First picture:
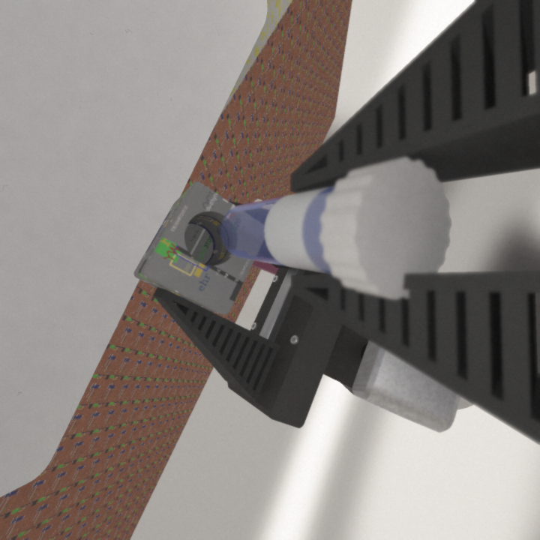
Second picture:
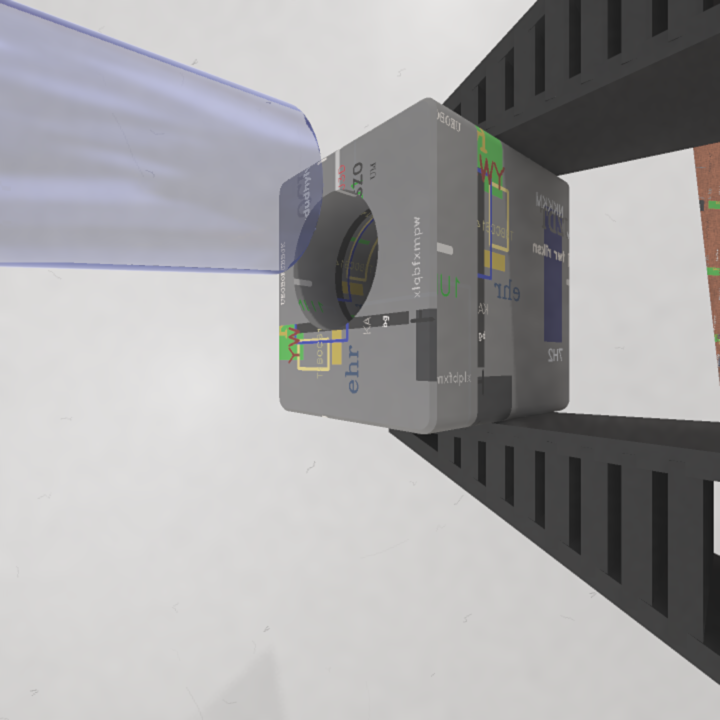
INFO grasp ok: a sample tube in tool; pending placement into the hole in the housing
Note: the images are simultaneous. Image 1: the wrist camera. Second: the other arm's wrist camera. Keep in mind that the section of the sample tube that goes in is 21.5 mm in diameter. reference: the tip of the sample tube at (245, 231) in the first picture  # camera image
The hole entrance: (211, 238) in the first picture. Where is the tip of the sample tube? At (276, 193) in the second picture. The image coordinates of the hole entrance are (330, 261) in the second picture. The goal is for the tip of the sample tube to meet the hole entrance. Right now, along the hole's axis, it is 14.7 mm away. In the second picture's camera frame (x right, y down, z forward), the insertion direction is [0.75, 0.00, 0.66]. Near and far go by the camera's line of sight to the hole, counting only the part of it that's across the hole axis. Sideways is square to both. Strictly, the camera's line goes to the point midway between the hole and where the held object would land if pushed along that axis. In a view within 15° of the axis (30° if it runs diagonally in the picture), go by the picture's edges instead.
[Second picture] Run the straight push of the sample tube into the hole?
Not yet. Swing the sample tube's tail end 5° up in the image and 6° away from the camera, pivoting on its tip. Move the sample tube 0.78 cm down in the image and 0.51 cm away from the camera. Then slide it straight in.
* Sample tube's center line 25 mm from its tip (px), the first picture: (275, 231)
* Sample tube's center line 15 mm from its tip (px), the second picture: (161, 172)
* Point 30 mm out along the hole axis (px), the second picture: (137, 224)
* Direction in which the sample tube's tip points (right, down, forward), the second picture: [0.71, -0.11, 0.70]
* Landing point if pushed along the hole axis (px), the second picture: (359, 217)
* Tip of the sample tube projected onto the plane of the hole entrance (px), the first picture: (231, 236)
